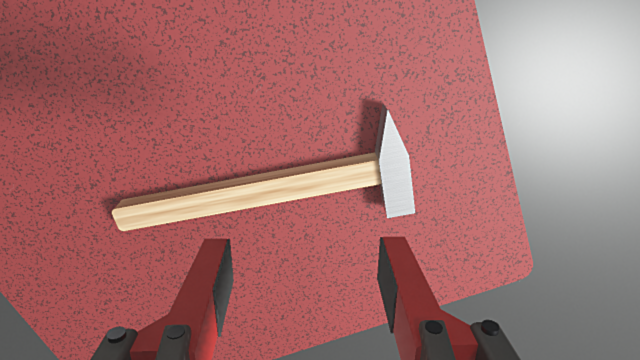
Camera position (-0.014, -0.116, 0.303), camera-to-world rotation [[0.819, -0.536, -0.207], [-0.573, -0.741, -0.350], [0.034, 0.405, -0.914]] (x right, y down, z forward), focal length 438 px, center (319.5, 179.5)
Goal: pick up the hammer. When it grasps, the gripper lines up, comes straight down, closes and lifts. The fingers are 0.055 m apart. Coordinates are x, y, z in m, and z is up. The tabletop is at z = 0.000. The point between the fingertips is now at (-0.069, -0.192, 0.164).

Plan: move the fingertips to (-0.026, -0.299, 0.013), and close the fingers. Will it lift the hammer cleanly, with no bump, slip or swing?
No

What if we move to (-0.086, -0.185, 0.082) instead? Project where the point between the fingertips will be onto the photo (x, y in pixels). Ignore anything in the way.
(272, 181)

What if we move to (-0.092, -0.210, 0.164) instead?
(282, 317)
